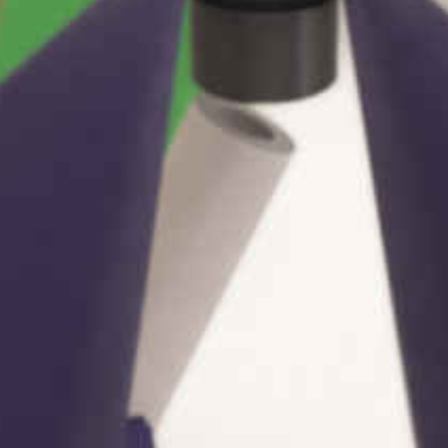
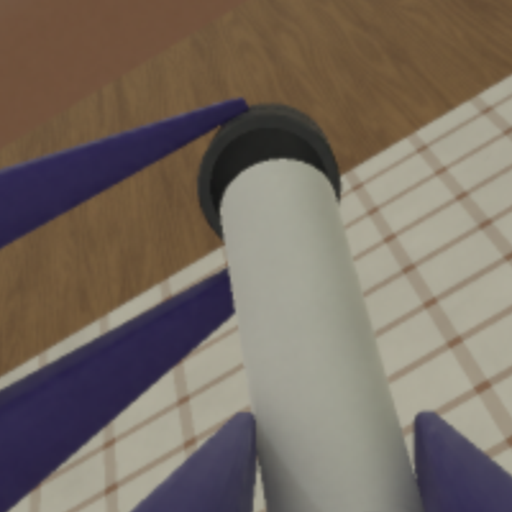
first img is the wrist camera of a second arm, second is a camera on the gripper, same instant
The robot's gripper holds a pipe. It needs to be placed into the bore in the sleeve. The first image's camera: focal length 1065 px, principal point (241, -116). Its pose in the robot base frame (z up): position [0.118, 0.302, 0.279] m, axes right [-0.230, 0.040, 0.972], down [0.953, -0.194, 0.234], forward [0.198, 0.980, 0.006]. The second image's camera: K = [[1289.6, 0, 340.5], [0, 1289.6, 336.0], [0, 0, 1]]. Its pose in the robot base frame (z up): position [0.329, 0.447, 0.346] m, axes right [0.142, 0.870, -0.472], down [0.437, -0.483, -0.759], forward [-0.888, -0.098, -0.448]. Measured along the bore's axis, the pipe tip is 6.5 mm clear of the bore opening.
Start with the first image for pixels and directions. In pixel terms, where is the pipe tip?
(246, 122)
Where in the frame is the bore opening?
(264, 75)
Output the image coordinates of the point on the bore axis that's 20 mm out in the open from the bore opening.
(264, 217)
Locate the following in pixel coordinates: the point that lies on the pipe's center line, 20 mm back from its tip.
(180, 255)
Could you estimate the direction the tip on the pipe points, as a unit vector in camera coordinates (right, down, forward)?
[0.43, -0.90, -0.10]
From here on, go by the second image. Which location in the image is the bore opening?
(269, 187)
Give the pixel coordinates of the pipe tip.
(278, 209)
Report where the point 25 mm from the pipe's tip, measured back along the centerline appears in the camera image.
(305, 331)
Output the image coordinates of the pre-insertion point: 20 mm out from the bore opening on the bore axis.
(267, 208)
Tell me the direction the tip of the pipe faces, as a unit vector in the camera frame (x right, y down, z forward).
[-0.16, -0.63, 0.76]
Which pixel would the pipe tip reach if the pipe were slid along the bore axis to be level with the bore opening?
(278, 202)
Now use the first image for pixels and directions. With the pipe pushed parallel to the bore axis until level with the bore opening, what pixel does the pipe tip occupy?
(246, 75)
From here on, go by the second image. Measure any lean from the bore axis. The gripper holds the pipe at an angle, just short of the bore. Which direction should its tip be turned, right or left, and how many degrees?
Right, 6.7 degrees
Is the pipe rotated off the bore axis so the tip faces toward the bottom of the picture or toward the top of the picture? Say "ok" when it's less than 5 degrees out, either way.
Up
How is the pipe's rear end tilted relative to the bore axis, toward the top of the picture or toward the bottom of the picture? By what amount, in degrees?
25.2 degrees down
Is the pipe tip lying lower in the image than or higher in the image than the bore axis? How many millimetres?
2 mm lower
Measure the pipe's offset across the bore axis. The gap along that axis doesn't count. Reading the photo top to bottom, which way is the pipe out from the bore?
Toward the bottom
